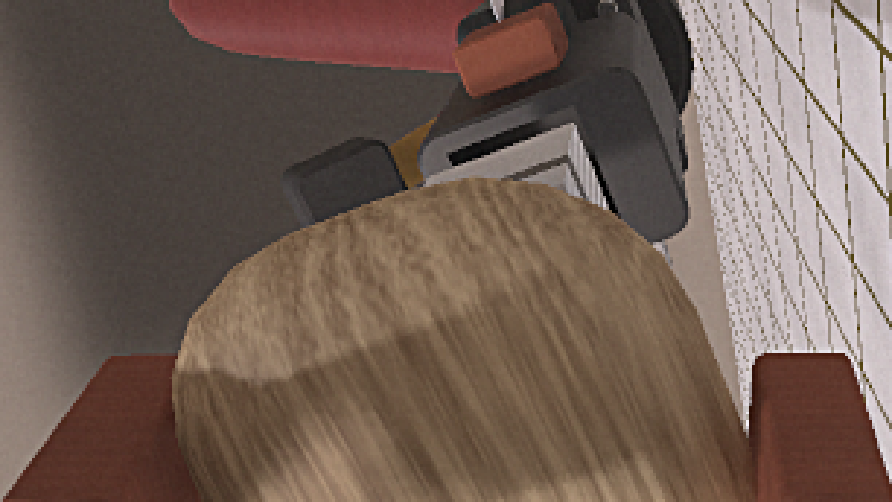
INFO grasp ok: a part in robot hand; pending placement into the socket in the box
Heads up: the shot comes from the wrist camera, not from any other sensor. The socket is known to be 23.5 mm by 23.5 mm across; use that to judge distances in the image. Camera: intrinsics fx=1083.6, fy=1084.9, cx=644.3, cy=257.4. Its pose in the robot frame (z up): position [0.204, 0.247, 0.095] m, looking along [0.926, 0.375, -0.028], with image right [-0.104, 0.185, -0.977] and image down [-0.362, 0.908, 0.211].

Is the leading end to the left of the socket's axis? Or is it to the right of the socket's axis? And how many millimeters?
Right, 0.1 mm
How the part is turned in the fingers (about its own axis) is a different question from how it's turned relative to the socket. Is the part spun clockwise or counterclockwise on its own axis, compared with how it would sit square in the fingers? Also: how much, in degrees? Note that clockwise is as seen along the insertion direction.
Counterclockwise, 21°
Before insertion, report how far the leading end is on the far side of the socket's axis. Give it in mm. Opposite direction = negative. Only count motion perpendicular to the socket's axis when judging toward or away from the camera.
-4.7
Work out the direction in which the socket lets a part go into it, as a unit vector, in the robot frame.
[1.00, 0.00, -0.09]
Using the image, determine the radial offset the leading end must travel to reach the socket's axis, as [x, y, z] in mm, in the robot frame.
[0.2, 4.2, 2.1]
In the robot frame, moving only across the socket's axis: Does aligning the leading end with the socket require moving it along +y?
Yes
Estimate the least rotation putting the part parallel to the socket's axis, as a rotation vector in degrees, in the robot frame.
[0, 0, 0]
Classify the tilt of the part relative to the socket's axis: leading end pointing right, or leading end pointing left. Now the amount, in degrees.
0°
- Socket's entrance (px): x=537, y=191
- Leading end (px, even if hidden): x=531, y=217
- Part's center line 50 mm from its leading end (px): x=495, y=376
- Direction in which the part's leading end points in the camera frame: [-0.02, -0.38, 0.93]
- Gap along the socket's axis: 25.3 mm
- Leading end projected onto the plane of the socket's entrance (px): x=543, y=166
